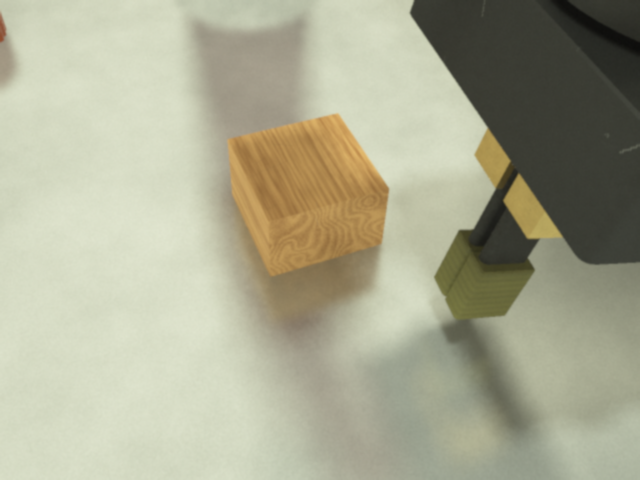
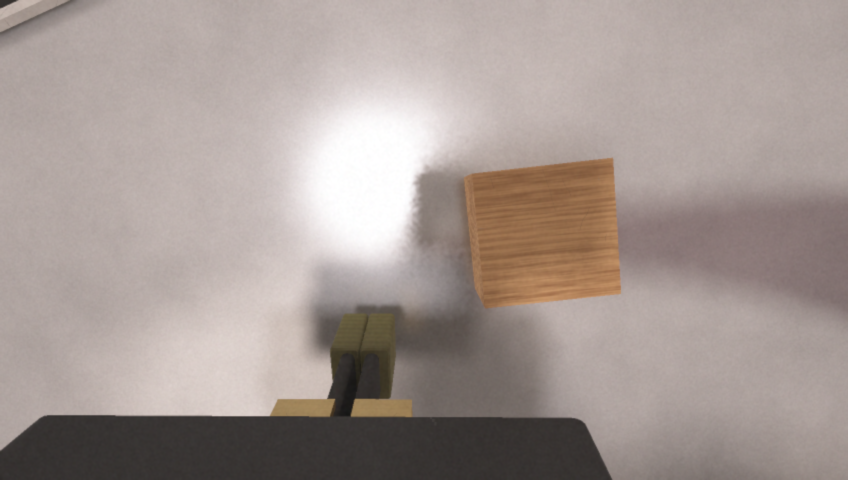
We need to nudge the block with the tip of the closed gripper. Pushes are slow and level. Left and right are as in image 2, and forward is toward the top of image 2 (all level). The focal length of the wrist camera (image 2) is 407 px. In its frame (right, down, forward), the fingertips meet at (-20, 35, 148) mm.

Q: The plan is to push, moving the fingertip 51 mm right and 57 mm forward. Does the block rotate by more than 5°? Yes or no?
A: Yes
